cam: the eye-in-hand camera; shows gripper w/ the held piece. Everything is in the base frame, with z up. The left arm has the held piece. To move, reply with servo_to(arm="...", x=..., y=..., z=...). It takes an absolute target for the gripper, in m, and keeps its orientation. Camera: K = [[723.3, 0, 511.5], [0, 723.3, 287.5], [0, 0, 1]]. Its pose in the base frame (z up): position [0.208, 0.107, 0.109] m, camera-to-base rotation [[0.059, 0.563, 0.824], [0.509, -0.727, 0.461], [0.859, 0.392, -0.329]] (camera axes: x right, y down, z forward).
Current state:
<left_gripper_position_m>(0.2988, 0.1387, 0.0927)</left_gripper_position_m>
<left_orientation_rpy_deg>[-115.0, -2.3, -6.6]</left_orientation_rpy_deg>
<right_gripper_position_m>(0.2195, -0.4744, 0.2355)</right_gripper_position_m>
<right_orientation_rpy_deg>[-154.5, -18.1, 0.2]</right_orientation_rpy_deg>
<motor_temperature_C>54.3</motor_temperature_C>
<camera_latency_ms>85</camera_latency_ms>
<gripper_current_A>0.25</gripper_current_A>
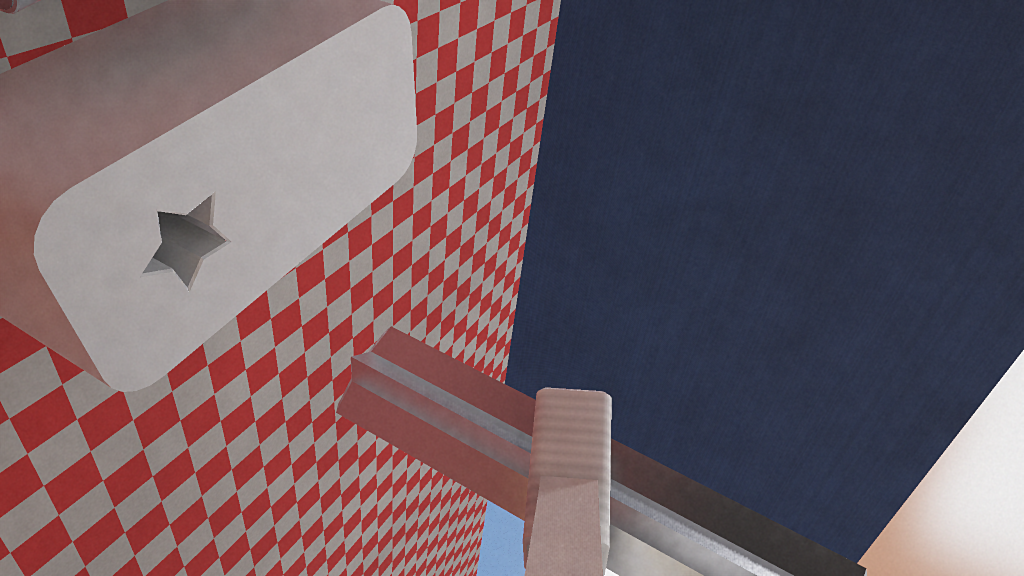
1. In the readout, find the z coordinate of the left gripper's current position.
0.0927
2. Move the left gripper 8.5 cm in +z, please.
servo_to(arm="left", x=0.2988, y=0.1387, z=0.1777)
